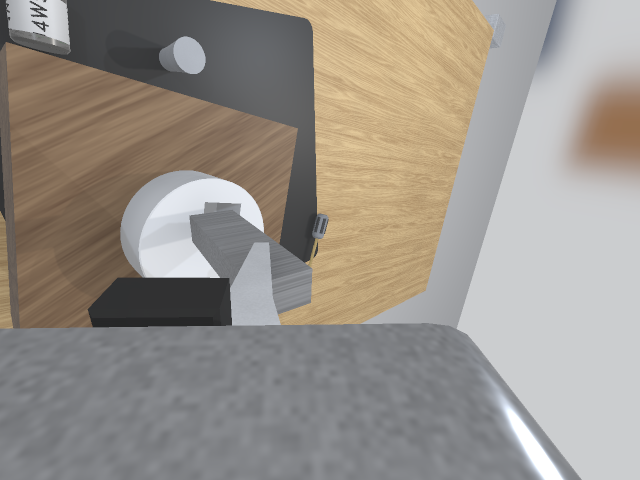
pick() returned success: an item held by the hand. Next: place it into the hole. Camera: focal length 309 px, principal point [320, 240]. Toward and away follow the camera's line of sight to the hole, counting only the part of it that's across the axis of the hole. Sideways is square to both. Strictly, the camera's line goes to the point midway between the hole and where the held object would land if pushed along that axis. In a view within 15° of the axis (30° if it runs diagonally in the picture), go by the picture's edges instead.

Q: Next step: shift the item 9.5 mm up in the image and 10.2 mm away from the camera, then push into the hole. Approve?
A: Not yet. Tilt the item's rear end 7° up in the image and 8° away from the camera, pivoting on its tip. Twist it 12° clockwise, as seen from its rear end. Then make that move, and push it straight in.
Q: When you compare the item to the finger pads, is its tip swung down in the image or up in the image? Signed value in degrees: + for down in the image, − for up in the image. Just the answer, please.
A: 2
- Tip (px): [212, 225]
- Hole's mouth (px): [222, 215]
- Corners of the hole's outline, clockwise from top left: [204, 202], [241, 203], [238, 227], [202, 228]
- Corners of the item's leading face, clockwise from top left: [189, 215], [232, 209], [233, 234], [192, 241]
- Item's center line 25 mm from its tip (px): [224, 237]
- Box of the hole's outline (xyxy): [202, 202, 241, 228]
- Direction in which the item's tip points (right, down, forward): [-0.57, -0.34, 0.75]
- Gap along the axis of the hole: 10.9 mm
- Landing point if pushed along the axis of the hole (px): [205, 221]
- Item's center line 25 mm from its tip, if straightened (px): [231, 235]
